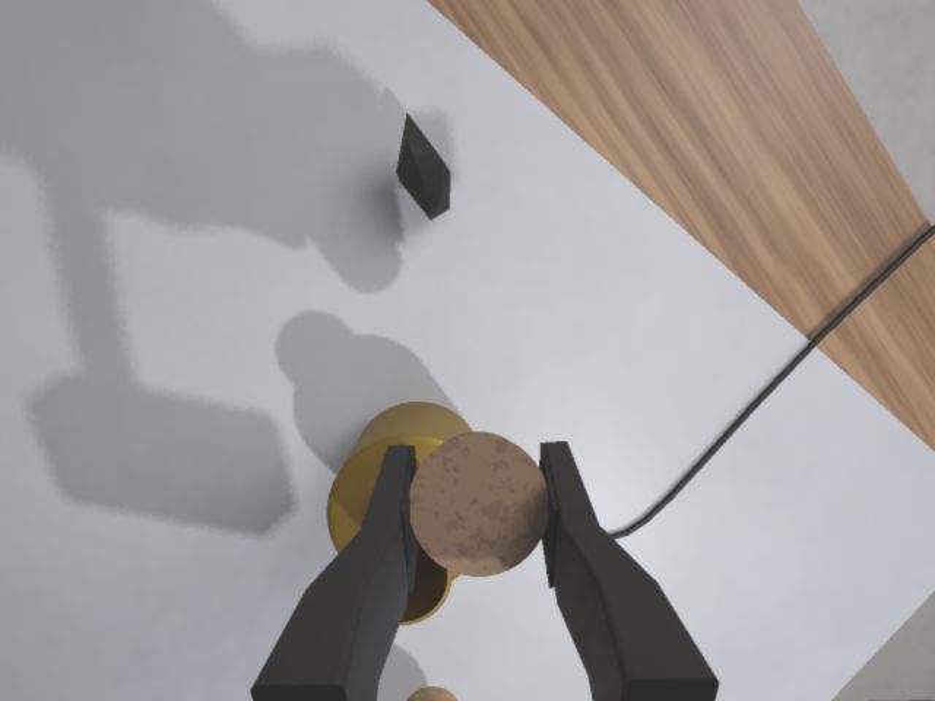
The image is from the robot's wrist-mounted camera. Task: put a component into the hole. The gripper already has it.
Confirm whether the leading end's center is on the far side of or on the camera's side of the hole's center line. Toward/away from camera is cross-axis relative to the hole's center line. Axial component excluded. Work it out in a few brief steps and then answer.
Leading end at (478, 477), hole at (398, 576)
Gap along the axis ≈ 2.6 mm
Pushed straight in, it lands at (477, 474)
Its miss has a component of 105.3 px towards the camera
Scale that way ≈ 3.2 px/mm
Offset = 105.3 / 3.2 = 32.9 mm
Answer: Camera's side

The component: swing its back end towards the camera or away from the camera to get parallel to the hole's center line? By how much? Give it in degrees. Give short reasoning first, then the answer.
Leading end at (478, 477)
30 mm back along its center line: (478, 495)
If it were straight, that would be at (484, 519)
The difference has a component of 23.3 px towards the camera
At about 4.0 px/mm, that's 23.3 / 4.0 = 5.8 mm
Its back end leans asin(5.8 / 30) = 11° that way, so its leading end points away from the camera
Answer: 11° away

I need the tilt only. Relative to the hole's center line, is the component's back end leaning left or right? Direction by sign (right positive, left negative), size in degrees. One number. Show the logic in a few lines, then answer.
Leading end at (478, 477)
30 mm back along its center line: (478, 495)
If it were straight, that would be at (484, 519)
The difference has a component of 6.9 px left
At about 4.16 px/mm, that's 6.9 / 4.16 = 1.7 mm
Its back end leans asin(1.7 / 30) = 3° that way, so its leading end points right
Answer: -3

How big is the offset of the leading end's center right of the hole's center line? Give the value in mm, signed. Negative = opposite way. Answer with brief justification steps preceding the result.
Leading end at (478, 477), hole at (398, 576)
Gap along the axis ≈ 2.6 mm
Pushed straight in, it lands at (477, 474)
Its miss has a component of 73.9 px right
Scale that way ≈ 3.35 px/mm
Offset = 73.9 / 3.35 = 22.1 mm
Answer: 22.1
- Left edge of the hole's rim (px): (349, 575)
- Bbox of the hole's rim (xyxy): [349, 530, 447, 622]
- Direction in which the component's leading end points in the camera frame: [0.01, 0.08, 1.00]
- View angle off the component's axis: 8°
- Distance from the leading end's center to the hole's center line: 39.6 mm
